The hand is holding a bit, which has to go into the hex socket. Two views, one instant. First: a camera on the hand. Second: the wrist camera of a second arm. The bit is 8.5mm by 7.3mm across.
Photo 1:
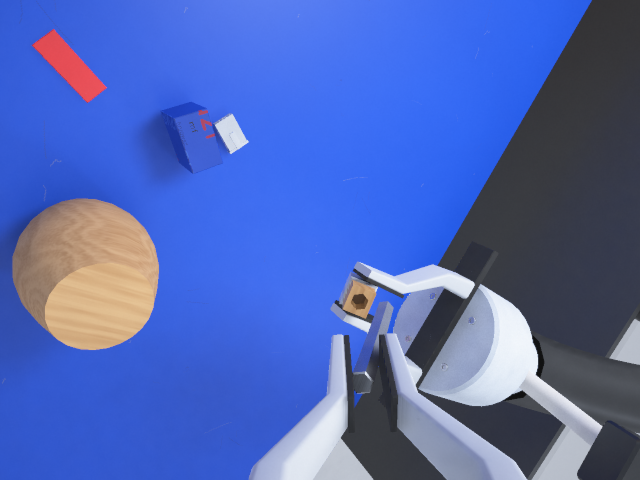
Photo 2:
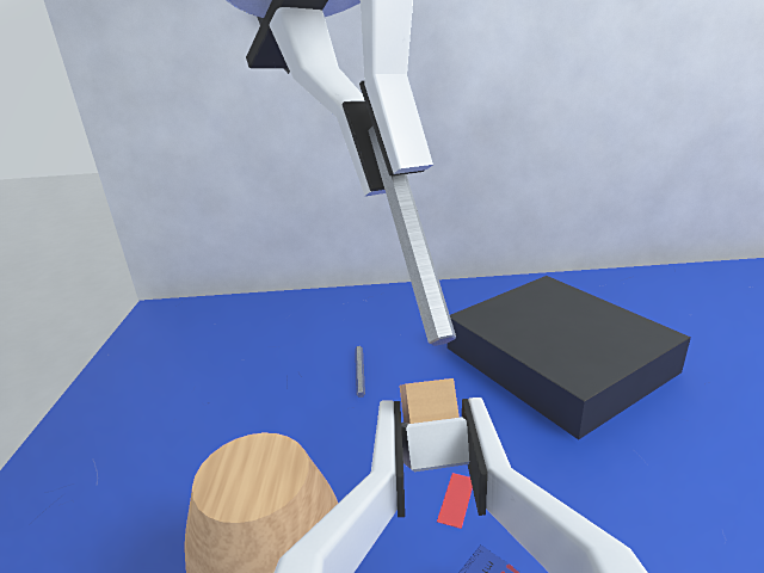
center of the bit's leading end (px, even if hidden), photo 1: (385, 308)
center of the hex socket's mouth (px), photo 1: (359, 301)
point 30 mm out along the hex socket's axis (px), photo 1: (362, 320)
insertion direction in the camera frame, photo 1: [0.05, -0.14, 0.99]
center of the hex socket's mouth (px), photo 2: (425, 381)
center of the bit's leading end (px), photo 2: (442, 341)
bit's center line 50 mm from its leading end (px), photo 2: (399, 194)
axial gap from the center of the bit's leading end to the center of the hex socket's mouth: 10.4 mm
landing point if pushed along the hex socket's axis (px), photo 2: (448, 378)
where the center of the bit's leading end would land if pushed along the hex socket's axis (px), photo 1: (383, 302)

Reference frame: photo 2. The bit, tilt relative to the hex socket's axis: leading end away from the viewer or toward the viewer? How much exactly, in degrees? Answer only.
toward, 9°

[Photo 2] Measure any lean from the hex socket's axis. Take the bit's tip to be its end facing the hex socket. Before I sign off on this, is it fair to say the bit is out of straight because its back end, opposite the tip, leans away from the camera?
Yes

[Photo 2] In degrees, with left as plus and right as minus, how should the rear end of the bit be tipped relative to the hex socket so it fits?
-8°

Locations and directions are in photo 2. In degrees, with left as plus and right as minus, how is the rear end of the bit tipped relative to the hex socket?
+8°

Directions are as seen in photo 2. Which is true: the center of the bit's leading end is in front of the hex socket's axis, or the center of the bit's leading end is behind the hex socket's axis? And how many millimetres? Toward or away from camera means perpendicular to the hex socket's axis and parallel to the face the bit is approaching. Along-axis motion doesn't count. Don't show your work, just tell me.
in front, 10.2 mm

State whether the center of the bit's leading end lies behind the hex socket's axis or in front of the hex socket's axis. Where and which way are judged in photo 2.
in front

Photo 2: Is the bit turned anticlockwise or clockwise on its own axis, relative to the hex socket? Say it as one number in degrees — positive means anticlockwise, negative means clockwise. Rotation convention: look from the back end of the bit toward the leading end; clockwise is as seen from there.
3

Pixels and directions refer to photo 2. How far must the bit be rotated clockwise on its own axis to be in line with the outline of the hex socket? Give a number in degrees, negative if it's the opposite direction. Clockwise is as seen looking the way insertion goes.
3
